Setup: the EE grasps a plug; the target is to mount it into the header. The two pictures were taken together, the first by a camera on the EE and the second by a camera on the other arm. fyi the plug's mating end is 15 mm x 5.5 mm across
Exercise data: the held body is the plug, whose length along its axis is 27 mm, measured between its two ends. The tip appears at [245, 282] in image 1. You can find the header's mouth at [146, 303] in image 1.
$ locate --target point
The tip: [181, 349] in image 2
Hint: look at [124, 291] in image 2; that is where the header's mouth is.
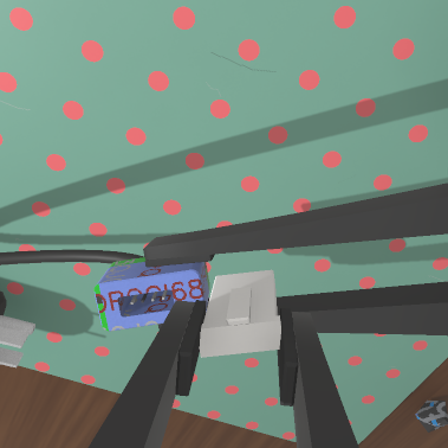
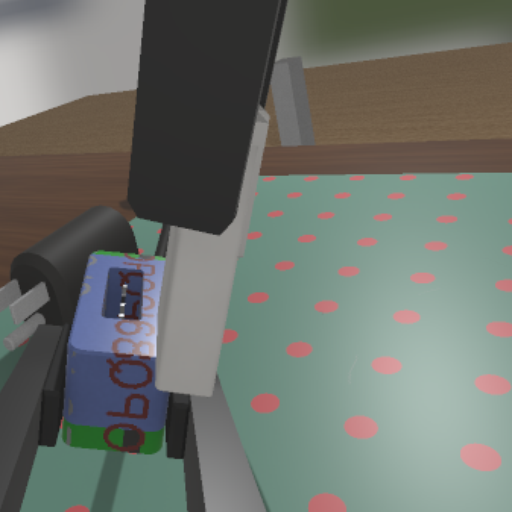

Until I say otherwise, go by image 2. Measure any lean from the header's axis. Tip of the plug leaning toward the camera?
Yes

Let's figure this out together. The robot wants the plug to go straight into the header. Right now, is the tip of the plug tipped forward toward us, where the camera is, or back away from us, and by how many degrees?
Forward toward us, 2 degrees.
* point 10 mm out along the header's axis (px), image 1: [138, 321]
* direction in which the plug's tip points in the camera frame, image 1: [0.02, -0.14, 0.99]
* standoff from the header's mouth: 11.1 mm

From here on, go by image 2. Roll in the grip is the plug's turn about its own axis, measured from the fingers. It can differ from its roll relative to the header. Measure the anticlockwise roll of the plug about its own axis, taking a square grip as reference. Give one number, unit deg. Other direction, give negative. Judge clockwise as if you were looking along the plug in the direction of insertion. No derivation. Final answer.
12

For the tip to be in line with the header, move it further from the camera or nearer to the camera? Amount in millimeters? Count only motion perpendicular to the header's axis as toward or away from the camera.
29.0 mm further

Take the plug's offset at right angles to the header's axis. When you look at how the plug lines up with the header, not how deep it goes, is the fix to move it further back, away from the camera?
Yes
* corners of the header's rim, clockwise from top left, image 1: [116, 297], [171, 289], [175, 309], [121, 317]
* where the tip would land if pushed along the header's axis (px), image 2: [170, 433]
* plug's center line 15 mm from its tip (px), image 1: [242, 310]
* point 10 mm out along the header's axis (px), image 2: [129, 235]
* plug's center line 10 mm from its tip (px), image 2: [195, 265]
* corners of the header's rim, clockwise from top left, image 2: [109, 266], [144, 270], [141, 321], [100, 317]
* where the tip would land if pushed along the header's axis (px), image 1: [245, 265]
